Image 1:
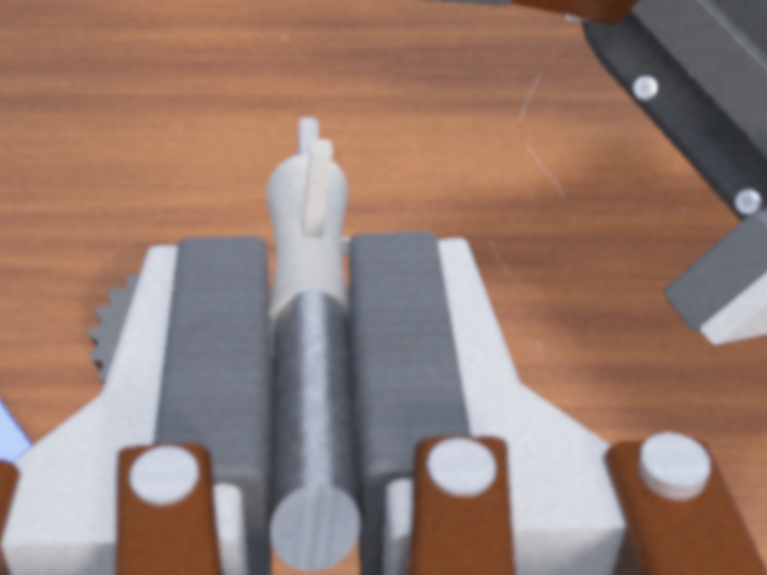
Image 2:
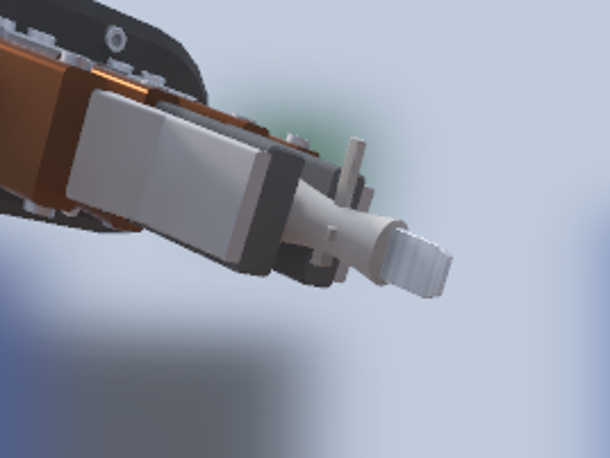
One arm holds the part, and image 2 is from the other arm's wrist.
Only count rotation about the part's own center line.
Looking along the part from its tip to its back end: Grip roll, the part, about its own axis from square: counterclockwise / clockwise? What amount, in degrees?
6° counterclockwise
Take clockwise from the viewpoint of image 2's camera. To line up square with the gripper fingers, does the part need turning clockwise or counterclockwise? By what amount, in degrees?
6° clockwise
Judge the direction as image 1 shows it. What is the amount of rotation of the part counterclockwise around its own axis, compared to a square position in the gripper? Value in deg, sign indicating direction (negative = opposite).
-6
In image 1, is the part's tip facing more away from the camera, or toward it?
Away
